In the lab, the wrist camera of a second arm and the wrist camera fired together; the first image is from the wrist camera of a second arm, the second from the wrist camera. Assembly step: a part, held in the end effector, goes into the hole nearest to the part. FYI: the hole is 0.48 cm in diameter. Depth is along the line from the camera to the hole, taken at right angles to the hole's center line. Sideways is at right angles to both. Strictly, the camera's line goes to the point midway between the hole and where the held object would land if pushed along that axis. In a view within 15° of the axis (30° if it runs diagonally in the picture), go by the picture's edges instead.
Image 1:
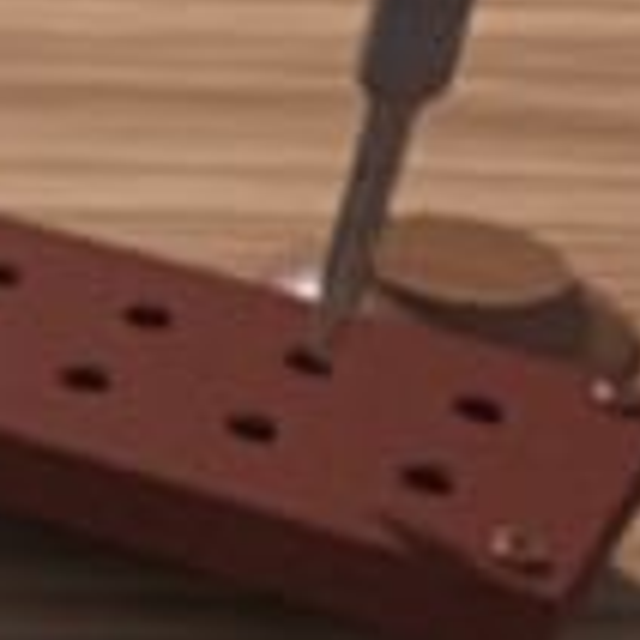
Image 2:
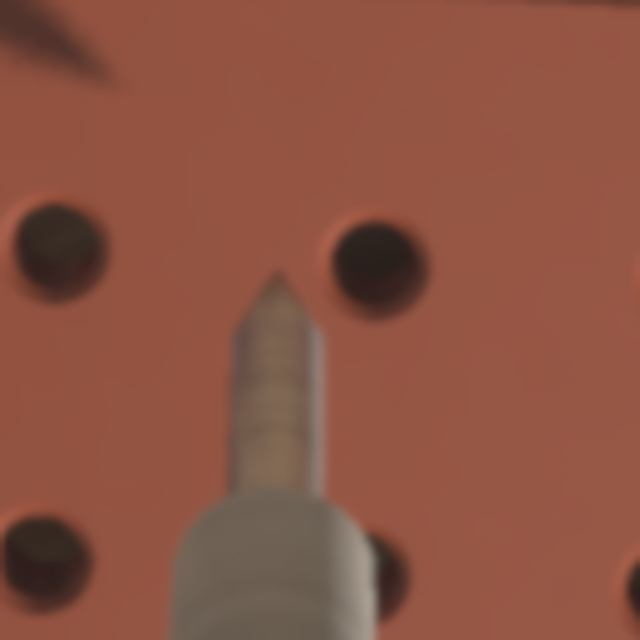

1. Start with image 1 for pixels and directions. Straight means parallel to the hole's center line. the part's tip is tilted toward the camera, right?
yes

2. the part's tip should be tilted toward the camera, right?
no

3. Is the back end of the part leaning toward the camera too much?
No

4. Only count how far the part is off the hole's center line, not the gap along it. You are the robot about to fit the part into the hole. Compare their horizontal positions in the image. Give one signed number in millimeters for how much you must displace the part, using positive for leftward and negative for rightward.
+5 mm

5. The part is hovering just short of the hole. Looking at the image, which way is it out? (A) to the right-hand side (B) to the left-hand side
A

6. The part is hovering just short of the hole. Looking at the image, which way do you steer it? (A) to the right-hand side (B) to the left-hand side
B

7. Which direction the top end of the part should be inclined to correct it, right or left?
It should be inclined to the left.

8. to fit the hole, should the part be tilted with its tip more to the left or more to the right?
right

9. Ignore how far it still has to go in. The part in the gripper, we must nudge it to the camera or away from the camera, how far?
Away from the camera, 2 mm.

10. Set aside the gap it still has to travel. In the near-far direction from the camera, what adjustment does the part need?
Move it farther from the camera.

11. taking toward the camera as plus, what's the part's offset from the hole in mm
+2 mm
